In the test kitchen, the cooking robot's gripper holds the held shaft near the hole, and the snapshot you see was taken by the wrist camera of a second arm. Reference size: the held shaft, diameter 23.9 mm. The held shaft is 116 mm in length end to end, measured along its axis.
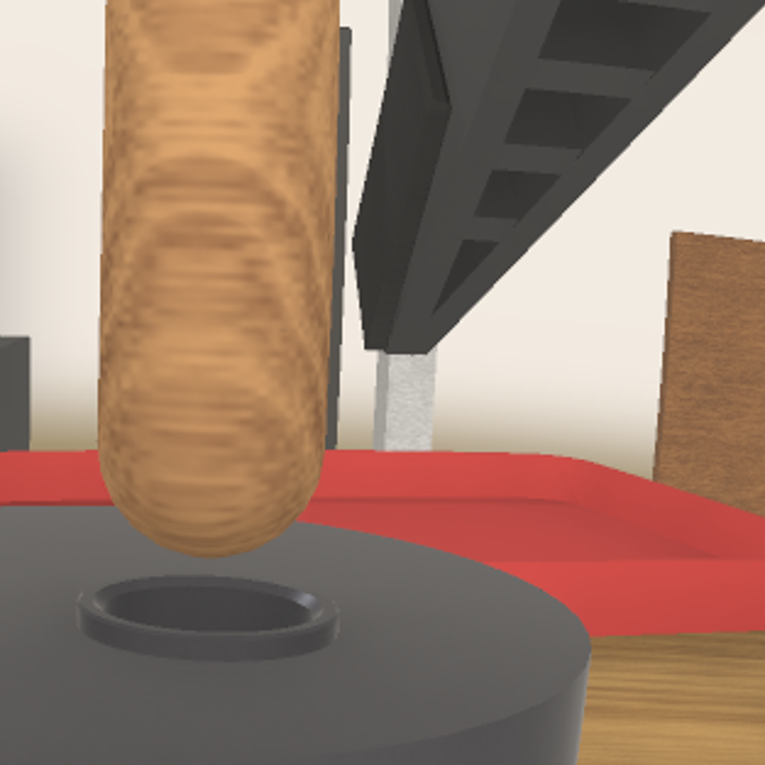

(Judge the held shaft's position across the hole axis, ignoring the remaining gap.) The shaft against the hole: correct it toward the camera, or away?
away
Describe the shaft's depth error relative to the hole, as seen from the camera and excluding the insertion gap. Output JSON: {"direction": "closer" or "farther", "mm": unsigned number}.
{"direction": "closer", "mm": 17}
